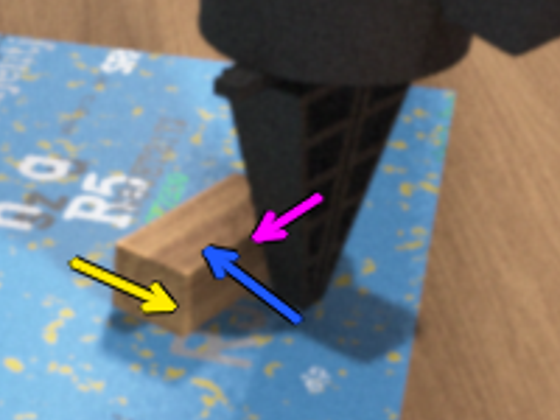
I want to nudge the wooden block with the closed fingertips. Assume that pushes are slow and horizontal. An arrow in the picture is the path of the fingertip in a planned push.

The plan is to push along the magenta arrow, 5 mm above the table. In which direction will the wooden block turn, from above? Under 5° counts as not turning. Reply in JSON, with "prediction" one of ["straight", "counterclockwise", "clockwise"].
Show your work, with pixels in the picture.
The push goes from (317, 198) to (257, 237).
In the picture, it goes mostly left.
The center of mass is at (210, 250). Projected to the push's height, it's at (208, 268).
The push's line passes through the center of mass.
Pushing left, through the center of mass, slides it with almost no turn.
Answer: {"prediction": "straight"}
